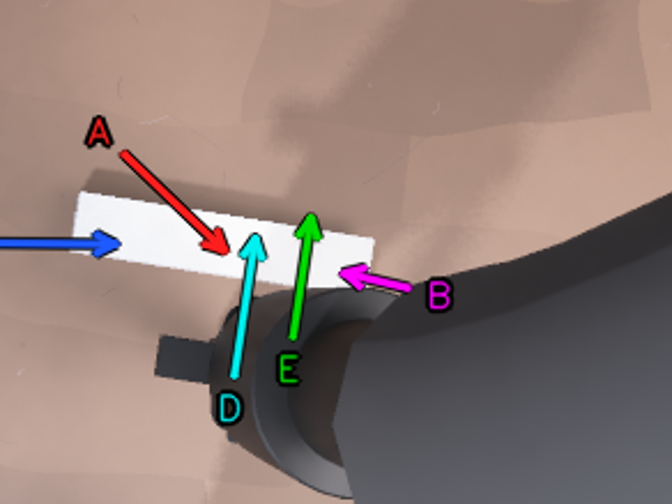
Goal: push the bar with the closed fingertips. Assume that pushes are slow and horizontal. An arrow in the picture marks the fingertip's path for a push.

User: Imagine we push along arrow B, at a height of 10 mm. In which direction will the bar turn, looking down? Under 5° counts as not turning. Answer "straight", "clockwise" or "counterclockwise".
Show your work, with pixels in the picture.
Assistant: The push goes from (408, 287) to (344, 273).
In the picture, it goes mostly left.
The center of mass is at (219, 245).
The push's line passes through the center of mass.
Pushing left, through the center of mass, slides it with almost no turn.
Answer: straight
